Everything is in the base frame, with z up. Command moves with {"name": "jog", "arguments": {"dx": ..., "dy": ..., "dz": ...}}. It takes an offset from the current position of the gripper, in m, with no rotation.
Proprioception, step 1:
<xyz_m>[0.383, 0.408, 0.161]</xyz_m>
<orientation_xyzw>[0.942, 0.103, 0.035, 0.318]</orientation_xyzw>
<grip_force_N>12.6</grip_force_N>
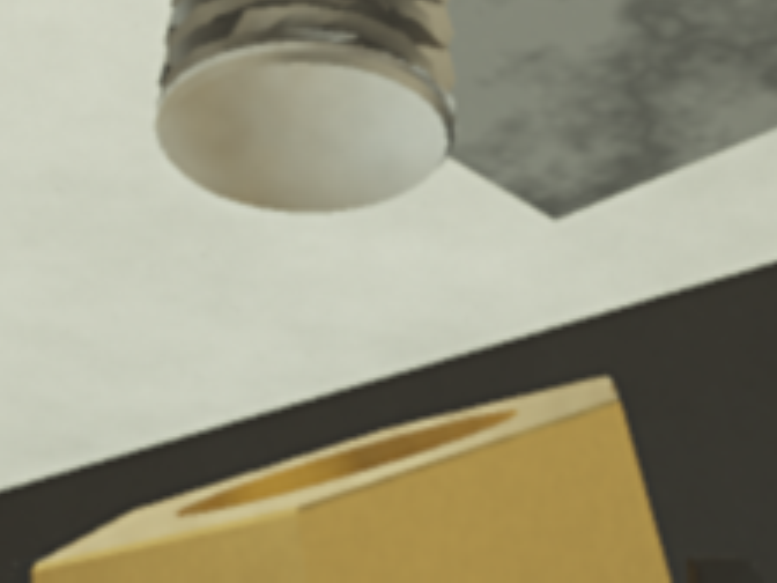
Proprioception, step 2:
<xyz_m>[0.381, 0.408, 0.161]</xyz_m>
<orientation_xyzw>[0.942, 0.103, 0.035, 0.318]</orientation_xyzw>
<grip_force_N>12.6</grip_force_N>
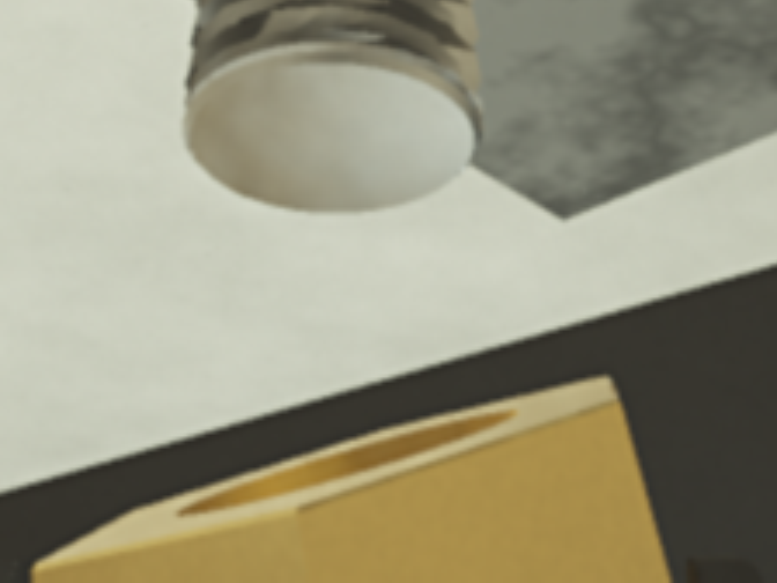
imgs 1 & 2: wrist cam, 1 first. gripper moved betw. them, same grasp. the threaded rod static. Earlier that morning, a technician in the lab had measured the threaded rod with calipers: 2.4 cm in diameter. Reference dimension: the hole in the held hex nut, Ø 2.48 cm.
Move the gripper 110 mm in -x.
{"name": "jog", "arguments": {"dx": -0.110, "dy": 0.000, "dz": 0.000}}
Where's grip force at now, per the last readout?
12.6 N
